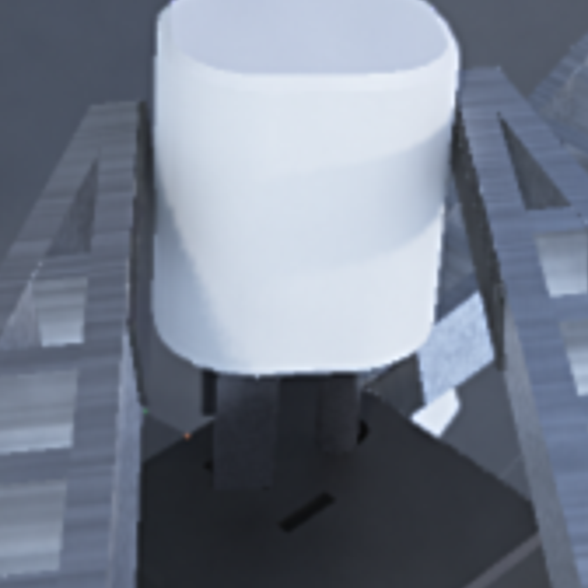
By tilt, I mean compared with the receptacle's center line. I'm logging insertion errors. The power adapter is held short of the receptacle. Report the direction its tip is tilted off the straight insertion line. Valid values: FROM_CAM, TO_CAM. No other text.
TO_CAM

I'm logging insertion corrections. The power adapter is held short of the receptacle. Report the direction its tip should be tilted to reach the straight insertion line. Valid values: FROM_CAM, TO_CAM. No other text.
FROM_CAM

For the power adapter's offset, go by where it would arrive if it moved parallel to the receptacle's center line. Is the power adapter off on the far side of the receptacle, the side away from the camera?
Yes

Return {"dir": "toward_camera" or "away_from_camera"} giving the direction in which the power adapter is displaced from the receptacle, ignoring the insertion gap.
{"dir": "away_from_camera"}

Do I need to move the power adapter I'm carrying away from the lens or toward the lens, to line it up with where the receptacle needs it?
I need to move it toward the lens.

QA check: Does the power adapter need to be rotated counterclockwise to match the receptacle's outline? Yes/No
Yes

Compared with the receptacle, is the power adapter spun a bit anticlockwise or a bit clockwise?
clockwise

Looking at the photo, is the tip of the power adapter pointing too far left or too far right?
It's pointing too far left.

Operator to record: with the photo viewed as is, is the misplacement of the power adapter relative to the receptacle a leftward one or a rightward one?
Leftward

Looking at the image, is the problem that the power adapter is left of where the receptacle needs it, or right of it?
It's left of it.
